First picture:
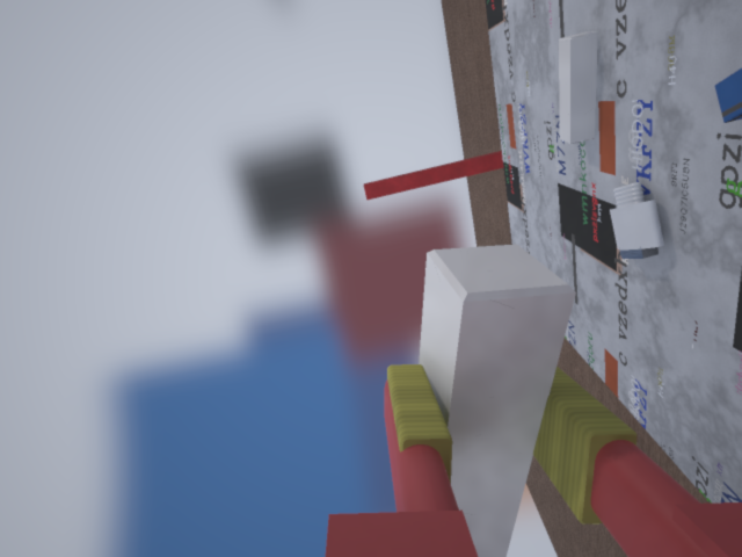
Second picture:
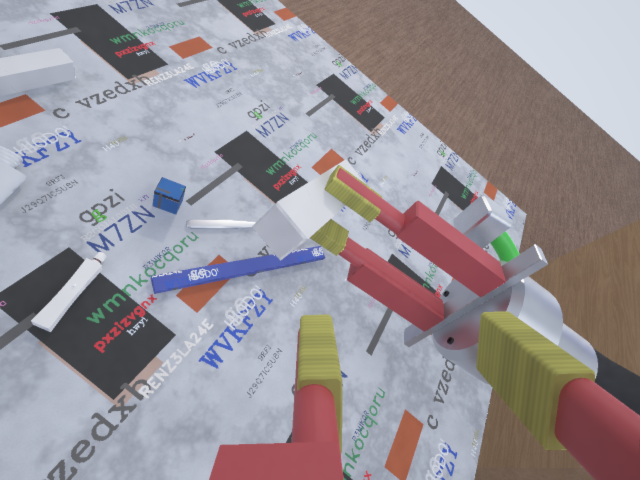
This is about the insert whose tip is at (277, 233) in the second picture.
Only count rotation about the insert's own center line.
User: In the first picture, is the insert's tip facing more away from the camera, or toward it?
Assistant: Away

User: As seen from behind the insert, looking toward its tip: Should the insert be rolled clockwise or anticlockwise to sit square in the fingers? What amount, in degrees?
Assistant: 8° clockwise

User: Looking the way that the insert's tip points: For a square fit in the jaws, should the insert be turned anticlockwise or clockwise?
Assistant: Clockwise
